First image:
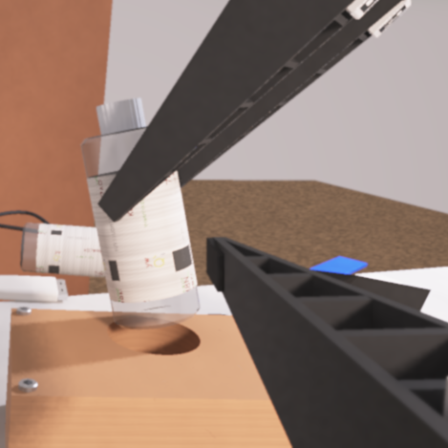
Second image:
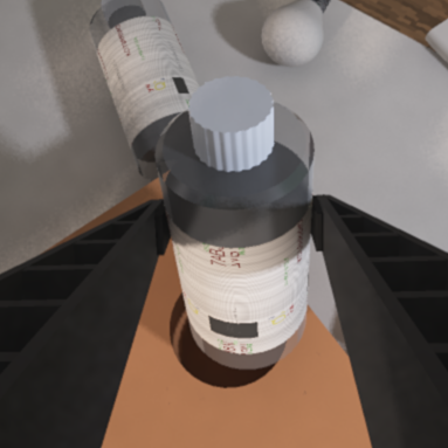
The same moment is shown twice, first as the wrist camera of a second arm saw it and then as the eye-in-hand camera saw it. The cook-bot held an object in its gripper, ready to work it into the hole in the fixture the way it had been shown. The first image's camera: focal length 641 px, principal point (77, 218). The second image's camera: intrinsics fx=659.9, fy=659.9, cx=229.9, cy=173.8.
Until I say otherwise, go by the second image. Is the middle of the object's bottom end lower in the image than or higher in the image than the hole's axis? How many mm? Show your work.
Bottom at (247, 317), hole at (228, 326)
Gap along the axis ≈ 5.5 mm
Pushed straight in, it lands at (248, 321)
Its miss has a component of 4.3 px up in the image
Scale that way ≈ 3.04 px/mm
Offset = 4.3 / 3.04 = 1.4 mm
=> higher, 1.4 mm

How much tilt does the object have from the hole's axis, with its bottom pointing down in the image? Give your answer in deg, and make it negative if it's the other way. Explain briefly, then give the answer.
Bottom at (247, 317)
50 mm back along its center line: (240, 221)
If it were straight, that would be at (243, 272)
The difference has a component of 53.1 px up in the image
At about 3.66 px/mm, that's 53.1 / 3.66 = 14.5 mm
Its rear end leans asin(14.5 / 50) = 17° that way, so its bottom points down in the image
=> 17

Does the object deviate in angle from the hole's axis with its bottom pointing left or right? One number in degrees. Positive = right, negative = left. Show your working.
Bottom at (247, 317)
50 mm back along its center line: (240, 221)
If it were straight, that would be at (243, 272)
The difference has a component of 3.5 px left
At about 3.85 px/mm, that's 3.5 / 3.85 = 0.9 mm
Its rear end leans asin(0.9 / 50) = 1° that way, so its bottom points right
=> 1

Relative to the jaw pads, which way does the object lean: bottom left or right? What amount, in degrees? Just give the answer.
right, 1 deg

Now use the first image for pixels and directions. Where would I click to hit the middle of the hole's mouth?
(153, 334)

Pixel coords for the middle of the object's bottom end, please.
(157, 317)

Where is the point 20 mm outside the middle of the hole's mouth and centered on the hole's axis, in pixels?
(158, 289)

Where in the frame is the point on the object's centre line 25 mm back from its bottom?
(147, 260)

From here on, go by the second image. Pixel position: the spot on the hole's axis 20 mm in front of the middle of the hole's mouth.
(225, 311)

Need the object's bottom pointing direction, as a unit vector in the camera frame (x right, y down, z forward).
[0.06, 0.67, 0.74]

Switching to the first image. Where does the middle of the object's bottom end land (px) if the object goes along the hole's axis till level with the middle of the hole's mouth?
(156, 329)
